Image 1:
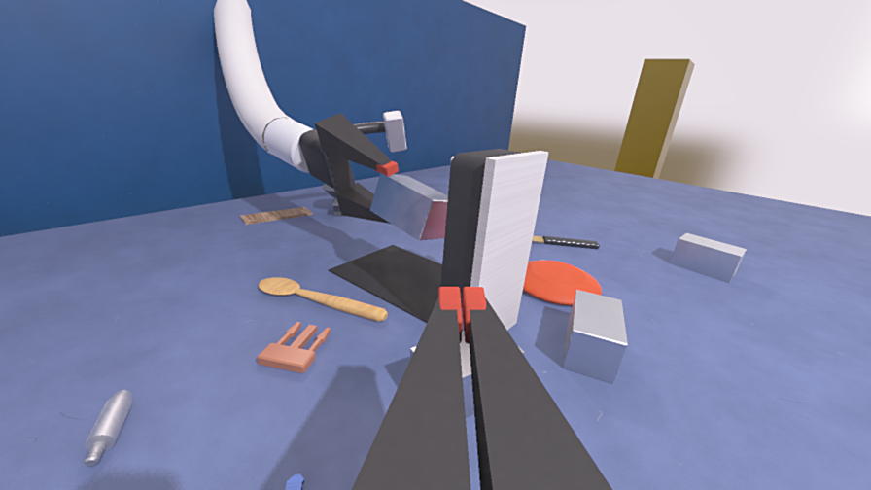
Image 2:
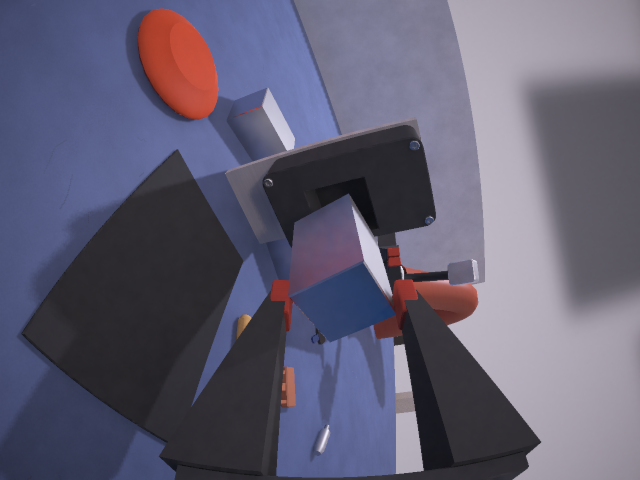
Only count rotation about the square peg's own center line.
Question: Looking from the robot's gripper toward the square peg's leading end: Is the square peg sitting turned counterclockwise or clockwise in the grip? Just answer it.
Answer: Counterclockwise
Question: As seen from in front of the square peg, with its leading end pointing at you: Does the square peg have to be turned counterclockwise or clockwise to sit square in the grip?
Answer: Counterclockwise
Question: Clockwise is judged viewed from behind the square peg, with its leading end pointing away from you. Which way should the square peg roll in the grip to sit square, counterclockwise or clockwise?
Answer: Clockwise
